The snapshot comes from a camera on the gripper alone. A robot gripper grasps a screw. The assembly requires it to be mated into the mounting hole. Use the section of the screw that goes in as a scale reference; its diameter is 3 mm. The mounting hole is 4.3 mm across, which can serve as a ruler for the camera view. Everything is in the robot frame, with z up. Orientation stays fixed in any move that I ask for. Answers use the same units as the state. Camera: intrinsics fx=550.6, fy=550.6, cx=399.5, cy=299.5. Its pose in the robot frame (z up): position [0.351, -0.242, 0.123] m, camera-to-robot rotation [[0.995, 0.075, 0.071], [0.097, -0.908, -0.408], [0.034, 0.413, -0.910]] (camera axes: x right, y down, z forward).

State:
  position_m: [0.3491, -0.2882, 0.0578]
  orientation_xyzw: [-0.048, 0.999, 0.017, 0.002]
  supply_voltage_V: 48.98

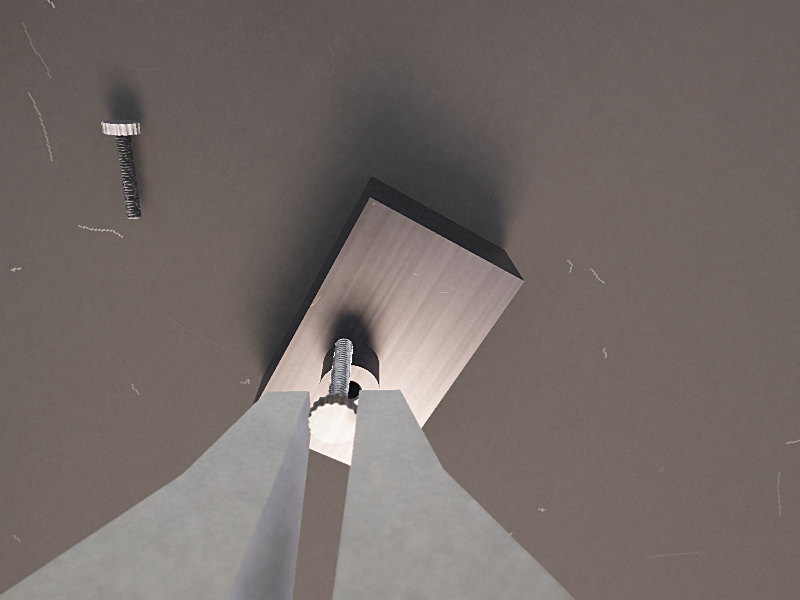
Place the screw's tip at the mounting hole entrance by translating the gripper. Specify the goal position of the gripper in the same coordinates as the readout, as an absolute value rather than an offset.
[0.3504, -0.3050, 0.0464]
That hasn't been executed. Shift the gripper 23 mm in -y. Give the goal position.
[0.3491, -0.3112, 0.0578]
